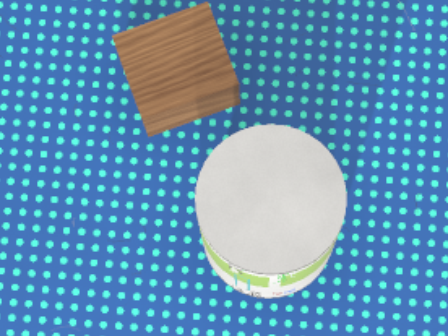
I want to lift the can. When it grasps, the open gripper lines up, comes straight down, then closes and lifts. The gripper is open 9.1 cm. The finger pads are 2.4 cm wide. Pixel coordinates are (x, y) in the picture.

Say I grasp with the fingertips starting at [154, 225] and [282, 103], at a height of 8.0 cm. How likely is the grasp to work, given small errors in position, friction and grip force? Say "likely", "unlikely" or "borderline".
unlikely
